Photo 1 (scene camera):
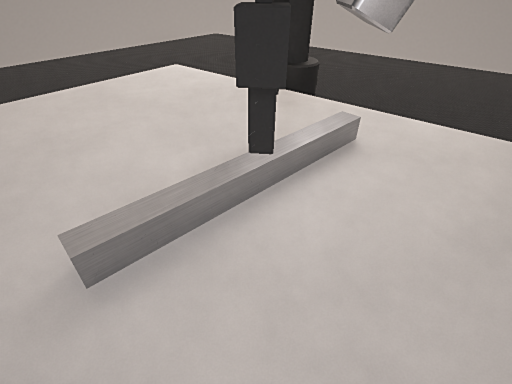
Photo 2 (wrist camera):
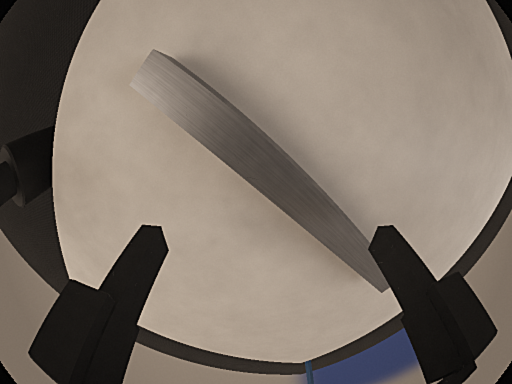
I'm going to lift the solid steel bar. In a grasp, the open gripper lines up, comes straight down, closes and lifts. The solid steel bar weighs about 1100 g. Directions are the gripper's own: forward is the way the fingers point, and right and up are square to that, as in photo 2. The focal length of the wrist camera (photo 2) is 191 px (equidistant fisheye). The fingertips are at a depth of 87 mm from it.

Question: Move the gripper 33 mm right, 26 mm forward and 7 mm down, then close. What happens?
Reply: It slips out of the fingers as they lift.

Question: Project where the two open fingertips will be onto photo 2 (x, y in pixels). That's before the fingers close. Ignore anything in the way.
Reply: (236, 222) and (387, 218)

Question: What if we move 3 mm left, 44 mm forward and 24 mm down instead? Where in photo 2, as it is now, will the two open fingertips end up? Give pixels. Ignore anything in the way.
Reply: (191, 224) and (331, 225)

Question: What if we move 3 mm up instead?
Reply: (164, 232) and (373, 232)

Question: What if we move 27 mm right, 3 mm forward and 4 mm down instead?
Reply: (220, 242) and (400, 234)
